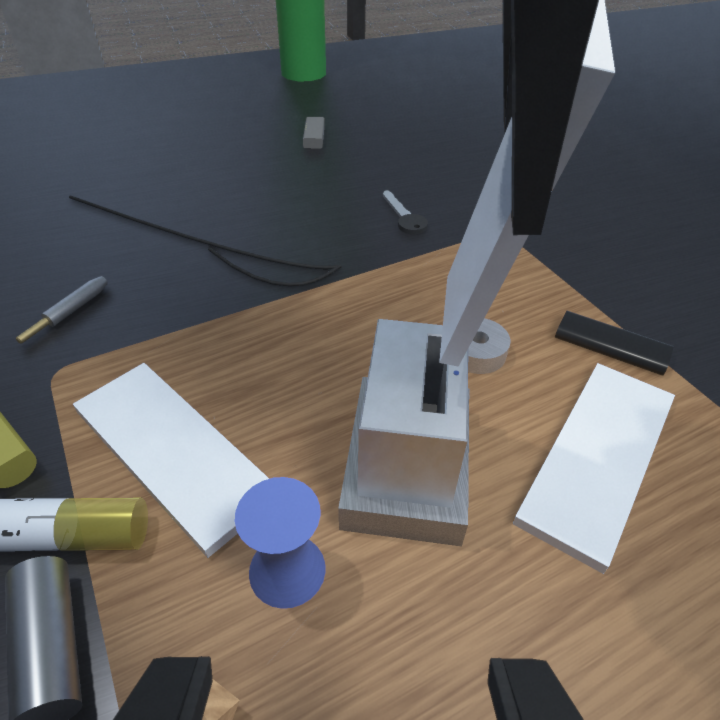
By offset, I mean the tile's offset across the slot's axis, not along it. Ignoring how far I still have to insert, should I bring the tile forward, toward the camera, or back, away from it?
I should bring it forward.

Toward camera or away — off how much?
4.4 mm away from the camera.

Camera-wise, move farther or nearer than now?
Nearer

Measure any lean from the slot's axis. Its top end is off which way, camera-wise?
Toward the camera.

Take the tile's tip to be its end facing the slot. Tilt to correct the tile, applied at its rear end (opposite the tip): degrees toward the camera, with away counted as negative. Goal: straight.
-11°

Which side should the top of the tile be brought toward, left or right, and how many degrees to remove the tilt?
Left, 9°

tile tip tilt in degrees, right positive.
-9

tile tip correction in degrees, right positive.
9

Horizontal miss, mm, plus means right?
2.7 mm

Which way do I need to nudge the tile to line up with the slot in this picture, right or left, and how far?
Left, 2.7 mm
